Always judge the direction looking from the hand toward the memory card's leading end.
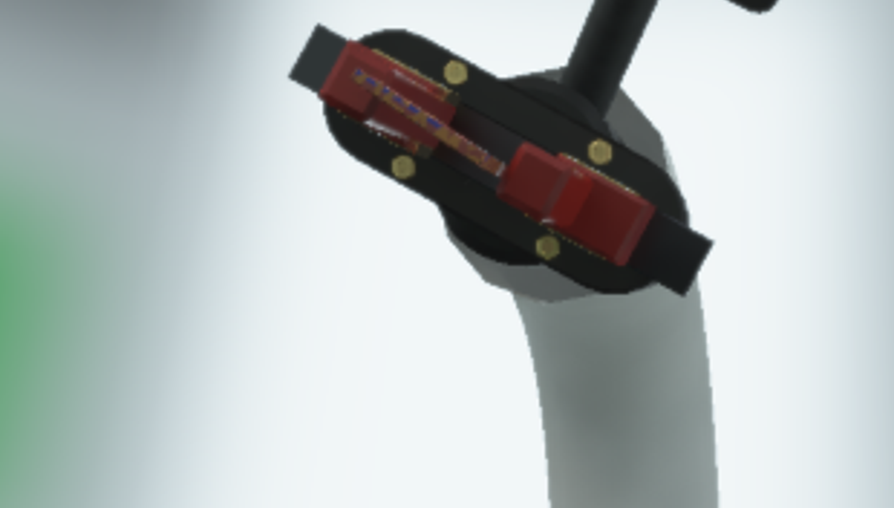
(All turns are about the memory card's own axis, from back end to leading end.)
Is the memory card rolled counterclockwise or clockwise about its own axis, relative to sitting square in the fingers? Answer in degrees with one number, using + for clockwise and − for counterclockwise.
-4.9
